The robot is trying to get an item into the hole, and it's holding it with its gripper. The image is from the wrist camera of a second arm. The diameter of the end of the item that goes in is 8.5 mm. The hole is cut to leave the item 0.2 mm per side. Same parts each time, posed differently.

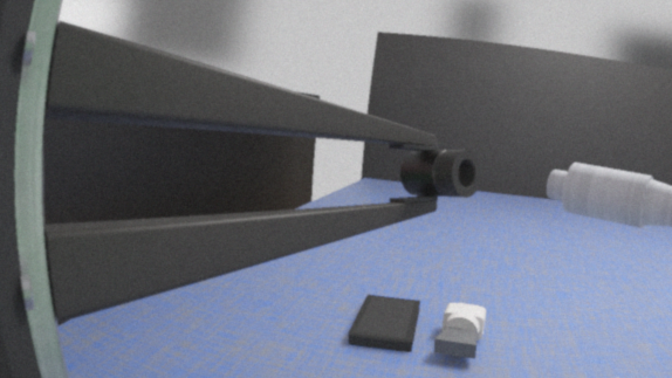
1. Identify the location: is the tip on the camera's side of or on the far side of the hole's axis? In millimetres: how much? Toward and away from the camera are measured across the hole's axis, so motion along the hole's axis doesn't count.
far side, 2.4 mm
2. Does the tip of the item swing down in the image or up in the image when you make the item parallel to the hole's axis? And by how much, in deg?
down, 10°
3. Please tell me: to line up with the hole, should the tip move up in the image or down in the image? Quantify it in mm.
up, 3.1 mm
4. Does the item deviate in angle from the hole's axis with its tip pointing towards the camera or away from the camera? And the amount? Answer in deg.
towards, 4°
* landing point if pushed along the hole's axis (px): (471, 183)

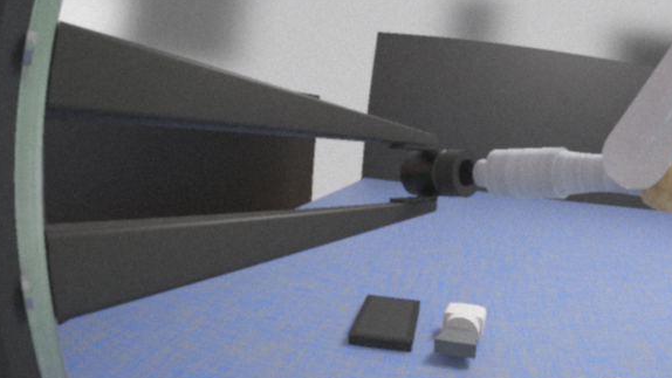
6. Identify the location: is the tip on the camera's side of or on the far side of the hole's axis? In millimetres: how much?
0.0 mm
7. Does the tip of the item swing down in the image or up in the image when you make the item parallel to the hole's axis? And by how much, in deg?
0°
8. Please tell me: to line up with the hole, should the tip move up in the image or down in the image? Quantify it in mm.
0.0 mm
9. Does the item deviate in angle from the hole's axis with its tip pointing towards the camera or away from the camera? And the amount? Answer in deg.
0°
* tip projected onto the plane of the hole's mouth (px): (467, 173)

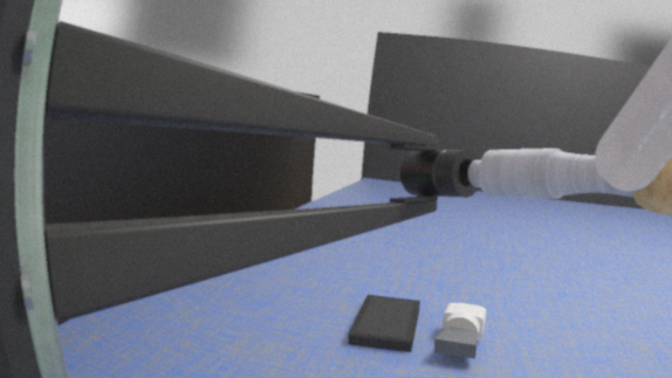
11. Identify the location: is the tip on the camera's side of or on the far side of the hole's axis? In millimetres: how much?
0.0 mm
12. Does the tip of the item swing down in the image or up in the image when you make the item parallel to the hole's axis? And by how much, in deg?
0°
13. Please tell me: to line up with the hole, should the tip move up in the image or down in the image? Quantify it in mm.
0.0 mm
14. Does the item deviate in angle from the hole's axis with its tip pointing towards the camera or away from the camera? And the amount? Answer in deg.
0°
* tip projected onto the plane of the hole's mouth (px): (467, 173)

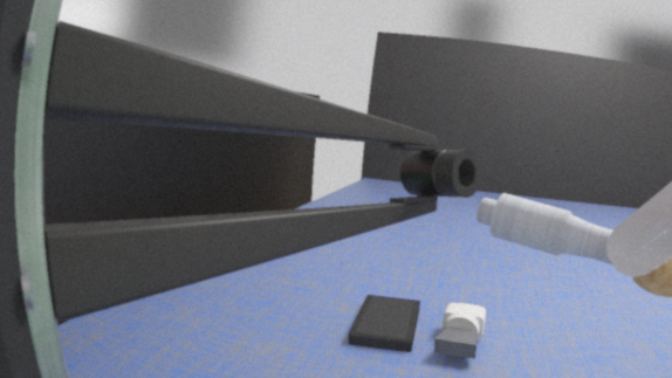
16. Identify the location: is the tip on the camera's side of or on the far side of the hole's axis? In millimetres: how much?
far side, 4.9 mm
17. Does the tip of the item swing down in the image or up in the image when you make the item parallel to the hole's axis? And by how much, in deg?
down, 14°
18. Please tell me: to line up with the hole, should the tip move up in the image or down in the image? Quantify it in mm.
up, 11.8 mm
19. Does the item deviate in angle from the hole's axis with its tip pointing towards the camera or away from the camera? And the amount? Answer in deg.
towards, 15°
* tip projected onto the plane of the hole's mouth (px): (475, 209)

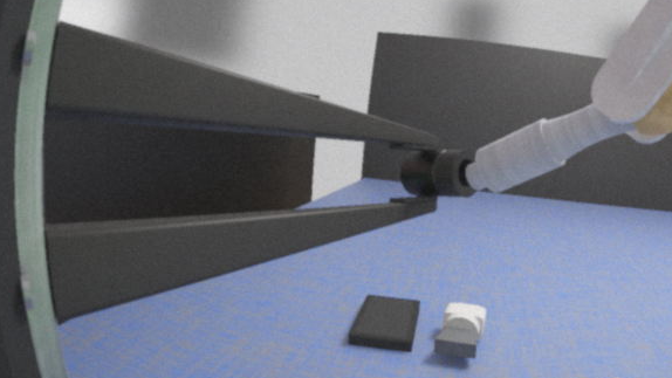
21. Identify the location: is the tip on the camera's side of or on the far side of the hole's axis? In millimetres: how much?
camera's side, 2.4 mm
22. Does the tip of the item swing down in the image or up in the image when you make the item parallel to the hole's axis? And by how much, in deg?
up, 21°
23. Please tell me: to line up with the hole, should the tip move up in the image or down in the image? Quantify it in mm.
up, 1.4 mm
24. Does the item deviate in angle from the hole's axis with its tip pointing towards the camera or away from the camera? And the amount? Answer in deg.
towards, 5°
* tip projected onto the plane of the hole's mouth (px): (462, 177)

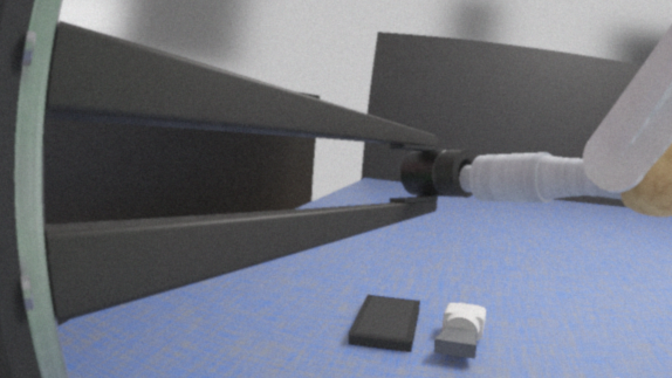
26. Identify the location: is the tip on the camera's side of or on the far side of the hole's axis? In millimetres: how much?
camera's side, 0.3 mm
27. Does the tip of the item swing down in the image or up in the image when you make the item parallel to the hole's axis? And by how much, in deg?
up, 1°
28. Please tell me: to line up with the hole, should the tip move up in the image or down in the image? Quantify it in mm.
up, 1.7 mm
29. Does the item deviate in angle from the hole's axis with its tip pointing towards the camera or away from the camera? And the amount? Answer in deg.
0°
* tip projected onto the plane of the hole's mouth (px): (466, 178)

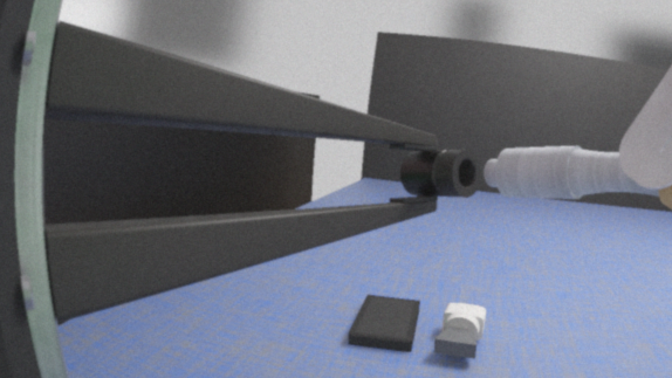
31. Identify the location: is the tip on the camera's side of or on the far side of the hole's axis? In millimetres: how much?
camera's side, 2.1 mm
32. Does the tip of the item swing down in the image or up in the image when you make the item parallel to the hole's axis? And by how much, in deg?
0°
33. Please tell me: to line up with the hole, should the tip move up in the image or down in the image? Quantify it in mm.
down, 0.1 mm
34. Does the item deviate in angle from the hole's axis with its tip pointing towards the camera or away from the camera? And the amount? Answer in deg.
away, 1°
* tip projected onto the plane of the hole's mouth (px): (463, 173)

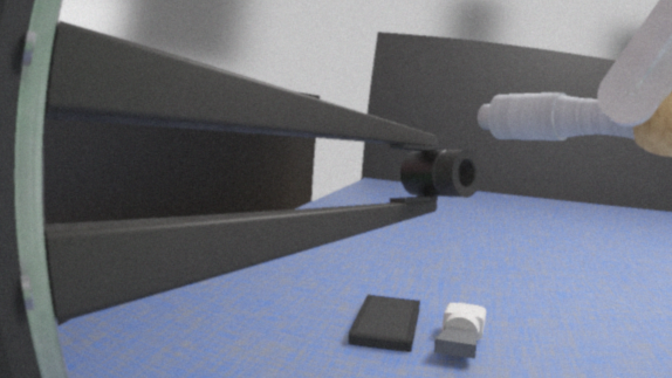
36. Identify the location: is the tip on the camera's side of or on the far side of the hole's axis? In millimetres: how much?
far side, 8.3 mm
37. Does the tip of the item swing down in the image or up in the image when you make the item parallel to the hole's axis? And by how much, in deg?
down, 3°
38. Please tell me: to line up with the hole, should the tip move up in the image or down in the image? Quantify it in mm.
down, 18.2 mm
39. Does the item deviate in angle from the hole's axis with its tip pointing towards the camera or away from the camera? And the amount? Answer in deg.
away, 1°
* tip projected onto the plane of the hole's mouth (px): (479, 117)
